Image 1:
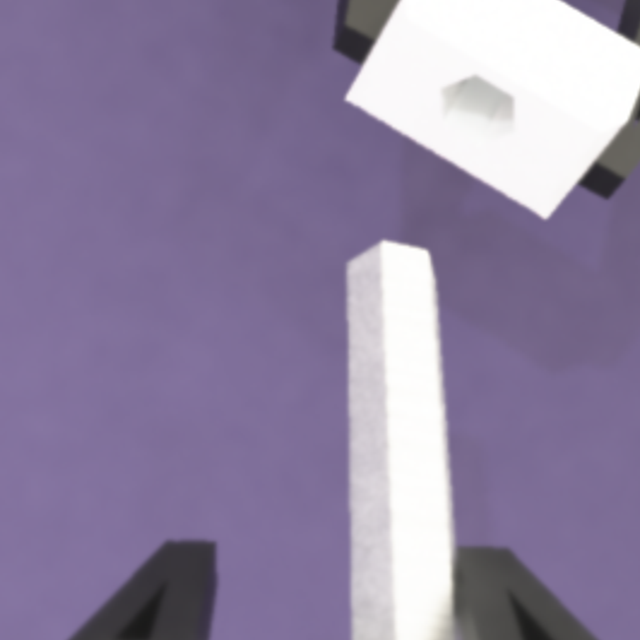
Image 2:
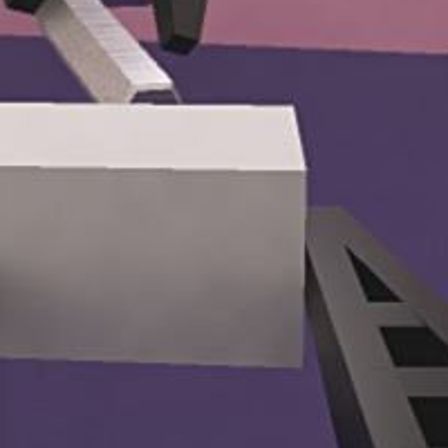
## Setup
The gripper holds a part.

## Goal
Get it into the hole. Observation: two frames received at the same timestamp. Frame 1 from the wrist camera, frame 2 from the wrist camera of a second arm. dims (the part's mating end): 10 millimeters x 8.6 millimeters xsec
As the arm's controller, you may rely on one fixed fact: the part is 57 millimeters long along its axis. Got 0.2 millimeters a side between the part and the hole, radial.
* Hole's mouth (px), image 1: [477, 110]
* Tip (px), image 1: [391, 268]
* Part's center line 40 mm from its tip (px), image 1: [406, 608]
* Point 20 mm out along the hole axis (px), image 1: [424, 211]
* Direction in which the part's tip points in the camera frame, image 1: [0.06, -0.71, 0.70]
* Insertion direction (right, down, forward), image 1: [0.43, -0.60, 0.67]
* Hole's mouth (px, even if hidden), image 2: [143, 174]
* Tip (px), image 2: [151, 118]
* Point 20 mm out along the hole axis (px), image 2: [150, 99]
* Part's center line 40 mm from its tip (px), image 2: [60, 5]
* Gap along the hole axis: 25 mm
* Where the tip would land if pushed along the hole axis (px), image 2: [142, 217]
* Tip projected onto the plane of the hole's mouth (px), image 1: [461, 136]

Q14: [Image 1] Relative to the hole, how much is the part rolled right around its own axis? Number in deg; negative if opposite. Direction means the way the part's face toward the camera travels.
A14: -5

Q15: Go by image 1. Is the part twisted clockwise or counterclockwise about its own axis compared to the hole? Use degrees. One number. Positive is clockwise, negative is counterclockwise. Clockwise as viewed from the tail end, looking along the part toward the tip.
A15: -5

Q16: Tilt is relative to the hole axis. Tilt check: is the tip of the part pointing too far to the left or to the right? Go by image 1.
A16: left

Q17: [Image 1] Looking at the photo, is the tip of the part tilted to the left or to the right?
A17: To the left.

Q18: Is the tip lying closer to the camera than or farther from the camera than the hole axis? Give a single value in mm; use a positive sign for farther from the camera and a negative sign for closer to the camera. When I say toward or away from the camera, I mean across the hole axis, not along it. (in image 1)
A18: 5

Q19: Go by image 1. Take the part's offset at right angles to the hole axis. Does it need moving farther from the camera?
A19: No.
